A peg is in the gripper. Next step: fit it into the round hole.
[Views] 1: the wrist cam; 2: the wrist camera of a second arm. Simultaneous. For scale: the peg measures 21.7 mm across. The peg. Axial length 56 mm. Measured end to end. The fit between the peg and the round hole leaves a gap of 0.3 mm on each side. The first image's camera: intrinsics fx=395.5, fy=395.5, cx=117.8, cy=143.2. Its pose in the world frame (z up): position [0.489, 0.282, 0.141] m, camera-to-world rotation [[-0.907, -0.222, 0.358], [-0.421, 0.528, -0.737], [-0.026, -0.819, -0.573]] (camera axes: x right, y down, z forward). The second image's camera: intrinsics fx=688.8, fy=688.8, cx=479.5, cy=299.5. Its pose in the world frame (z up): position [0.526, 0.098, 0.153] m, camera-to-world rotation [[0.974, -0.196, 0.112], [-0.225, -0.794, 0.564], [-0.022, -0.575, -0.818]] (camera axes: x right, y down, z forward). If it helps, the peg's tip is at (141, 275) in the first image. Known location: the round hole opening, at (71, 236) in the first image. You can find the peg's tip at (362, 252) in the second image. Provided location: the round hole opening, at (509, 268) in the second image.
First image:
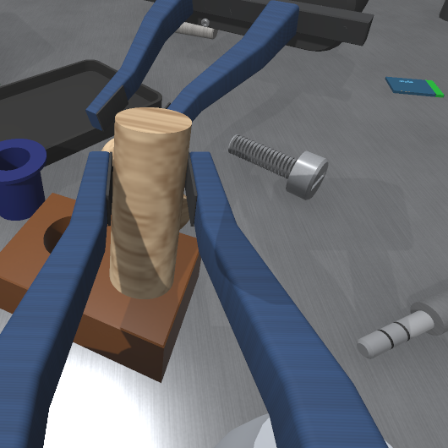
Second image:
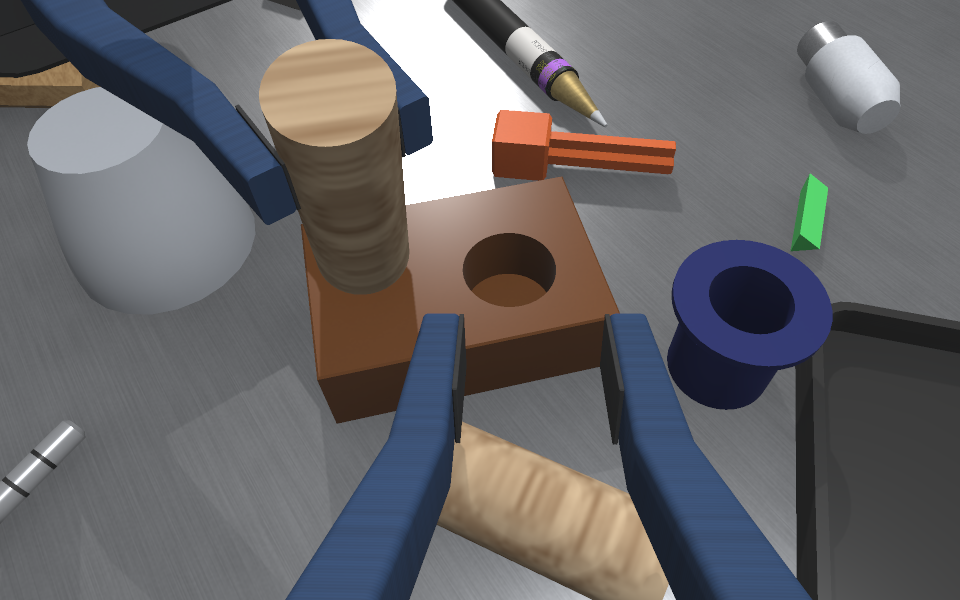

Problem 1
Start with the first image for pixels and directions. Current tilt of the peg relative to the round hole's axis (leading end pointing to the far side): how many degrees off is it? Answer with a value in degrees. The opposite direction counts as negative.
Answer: -11
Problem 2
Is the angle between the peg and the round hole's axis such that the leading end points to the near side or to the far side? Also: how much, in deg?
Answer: near side, 11°
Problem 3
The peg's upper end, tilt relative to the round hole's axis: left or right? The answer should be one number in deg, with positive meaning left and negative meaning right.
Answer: -4
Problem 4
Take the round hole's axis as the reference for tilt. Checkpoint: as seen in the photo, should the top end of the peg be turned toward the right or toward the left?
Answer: left
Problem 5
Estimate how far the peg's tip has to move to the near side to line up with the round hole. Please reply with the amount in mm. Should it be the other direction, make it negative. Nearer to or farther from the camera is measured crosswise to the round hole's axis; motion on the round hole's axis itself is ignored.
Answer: -24.4
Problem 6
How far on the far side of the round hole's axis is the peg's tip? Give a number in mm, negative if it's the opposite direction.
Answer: -24.4
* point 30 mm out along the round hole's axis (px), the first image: (63, 177)
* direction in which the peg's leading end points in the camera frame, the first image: [-0.04, 0.92, 0.39]
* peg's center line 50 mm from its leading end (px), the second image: (333, 114)
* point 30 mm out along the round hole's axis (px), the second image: (511, 177)
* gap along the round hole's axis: 5.0 mm
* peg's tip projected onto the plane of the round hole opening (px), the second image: (366, 265)
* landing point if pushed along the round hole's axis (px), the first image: (141, 284)
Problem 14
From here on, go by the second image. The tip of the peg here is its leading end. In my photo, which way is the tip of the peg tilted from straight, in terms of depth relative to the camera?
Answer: Away from the camera
